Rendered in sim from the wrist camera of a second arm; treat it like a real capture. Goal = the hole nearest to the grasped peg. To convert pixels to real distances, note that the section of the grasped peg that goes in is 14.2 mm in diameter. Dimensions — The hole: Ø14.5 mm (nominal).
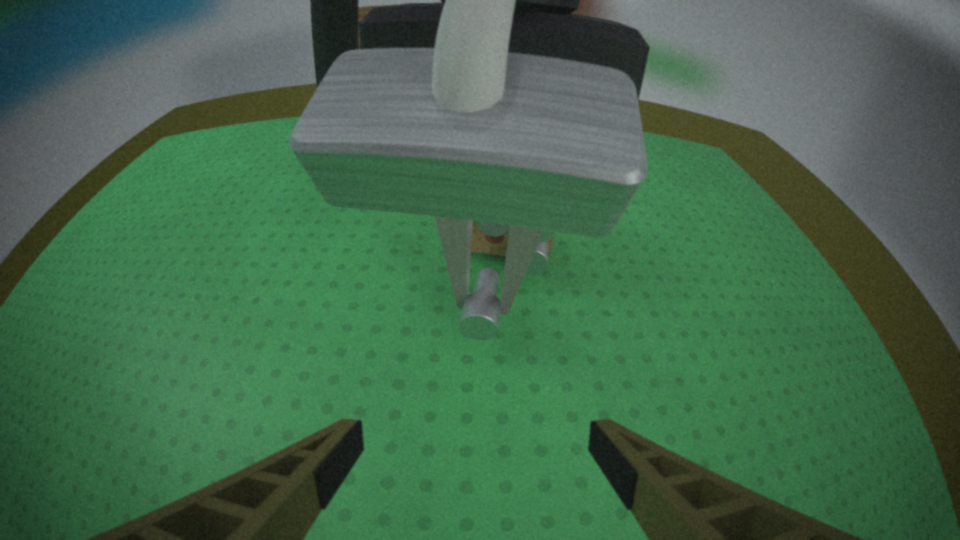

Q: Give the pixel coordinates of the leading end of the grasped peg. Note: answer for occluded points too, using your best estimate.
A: (488, 275)

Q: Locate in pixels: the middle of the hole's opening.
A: (494, 236)

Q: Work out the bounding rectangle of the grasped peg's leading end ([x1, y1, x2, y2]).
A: [480, 268, 497, 281]

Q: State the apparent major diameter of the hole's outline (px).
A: 20

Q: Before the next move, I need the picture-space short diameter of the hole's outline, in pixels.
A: 16

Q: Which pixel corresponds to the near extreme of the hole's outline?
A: (495, 228)

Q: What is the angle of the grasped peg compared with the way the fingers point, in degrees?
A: 90

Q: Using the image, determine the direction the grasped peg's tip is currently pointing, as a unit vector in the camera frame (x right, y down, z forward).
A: [0.14, -0.68, 0.72]

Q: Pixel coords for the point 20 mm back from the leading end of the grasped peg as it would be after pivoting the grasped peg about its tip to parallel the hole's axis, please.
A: (484, 297)

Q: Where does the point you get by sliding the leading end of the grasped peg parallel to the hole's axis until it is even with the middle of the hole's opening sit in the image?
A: (496, 236)
